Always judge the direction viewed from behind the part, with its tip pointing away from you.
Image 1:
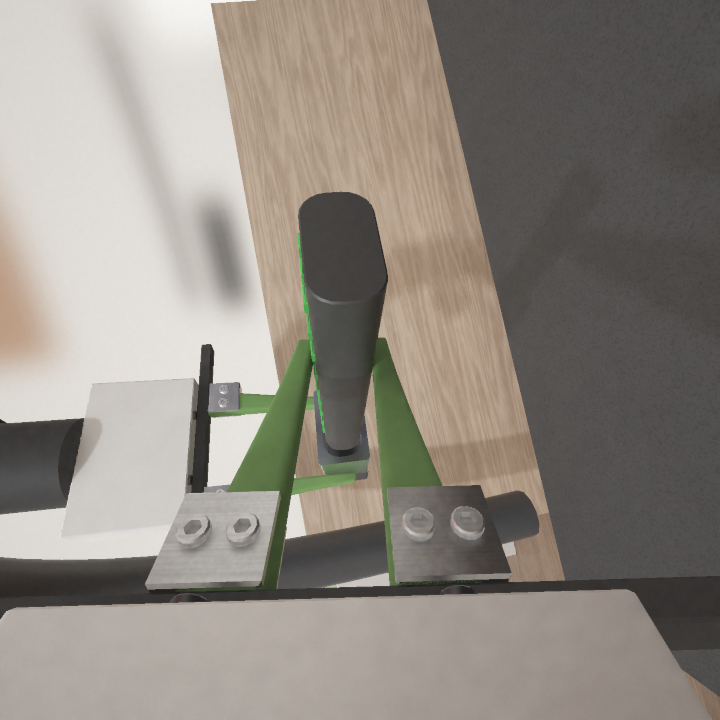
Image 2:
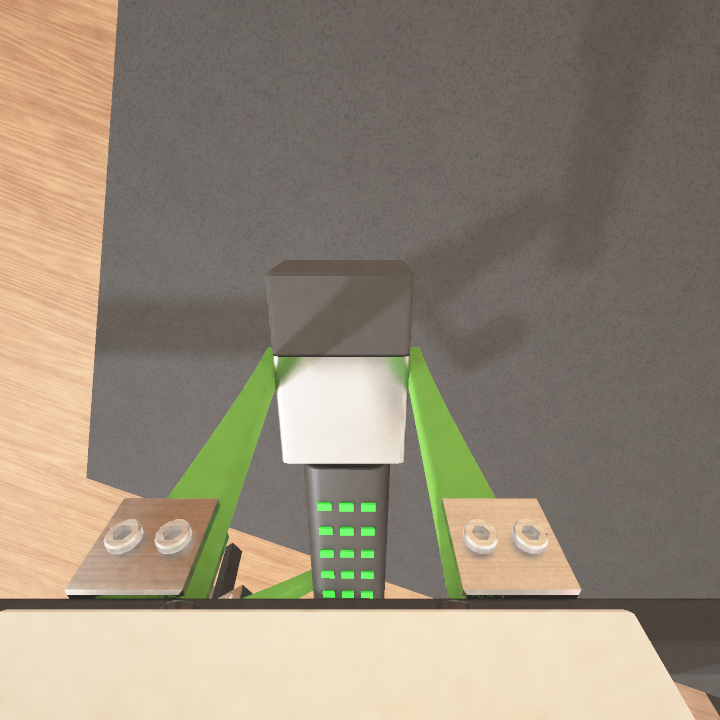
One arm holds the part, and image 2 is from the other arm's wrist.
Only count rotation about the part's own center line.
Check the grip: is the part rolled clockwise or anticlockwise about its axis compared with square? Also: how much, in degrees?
Anticlockwise, 6°
